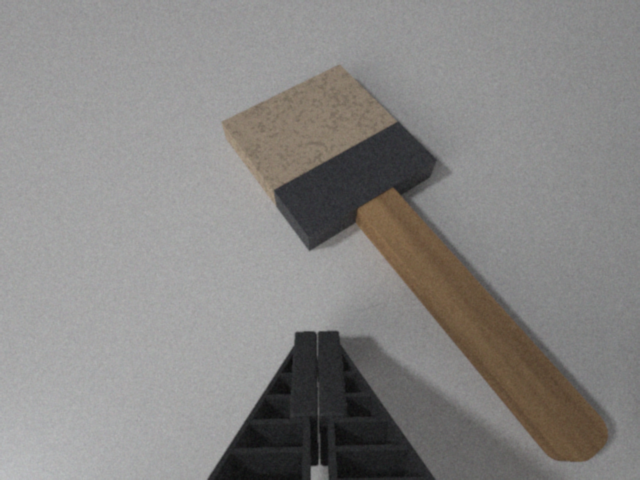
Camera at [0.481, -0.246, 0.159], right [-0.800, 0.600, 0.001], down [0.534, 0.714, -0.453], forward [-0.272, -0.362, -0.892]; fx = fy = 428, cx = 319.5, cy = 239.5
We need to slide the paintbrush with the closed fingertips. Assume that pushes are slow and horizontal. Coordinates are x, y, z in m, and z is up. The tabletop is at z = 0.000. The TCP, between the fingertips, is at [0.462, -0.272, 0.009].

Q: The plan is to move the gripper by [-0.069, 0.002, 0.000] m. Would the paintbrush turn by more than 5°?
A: Yes
